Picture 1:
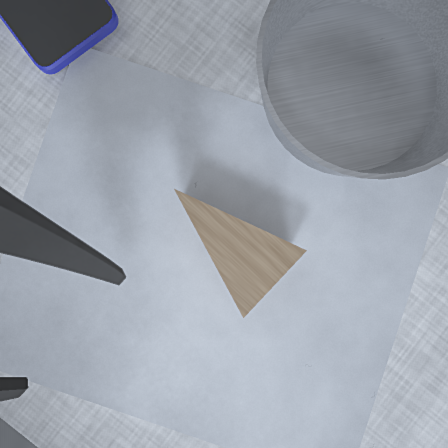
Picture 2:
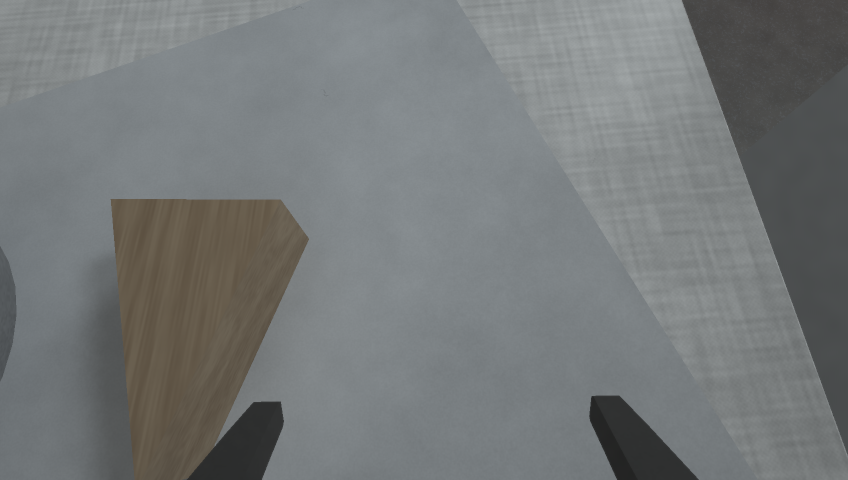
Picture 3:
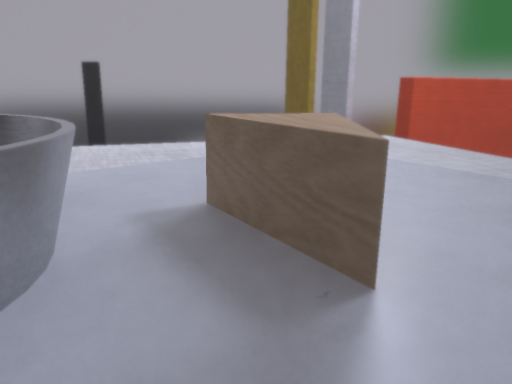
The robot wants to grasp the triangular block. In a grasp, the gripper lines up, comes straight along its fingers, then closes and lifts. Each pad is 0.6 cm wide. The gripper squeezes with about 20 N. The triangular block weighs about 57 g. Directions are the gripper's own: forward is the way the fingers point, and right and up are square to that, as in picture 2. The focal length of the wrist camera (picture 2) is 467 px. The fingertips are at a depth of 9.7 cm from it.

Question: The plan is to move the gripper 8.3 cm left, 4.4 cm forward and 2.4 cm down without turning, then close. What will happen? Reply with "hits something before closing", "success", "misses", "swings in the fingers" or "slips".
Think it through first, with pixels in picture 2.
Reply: Open fingertips: (72, 385) and (273, 381)
Their height above the table: 2.6 cm
Way in: clear.
The fingers overlap it by 1.8 cm from their tips.
Width at the pads: 1.9 cm
Once gripped, the pads press on it about 20° from head-on.
Weight: about 57 g
Center of mass: (205, 297)
The pads can hold that.
Answer: success

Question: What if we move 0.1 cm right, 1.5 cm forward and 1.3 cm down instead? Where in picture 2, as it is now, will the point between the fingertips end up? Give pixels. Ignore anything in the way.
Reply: (441, 410)
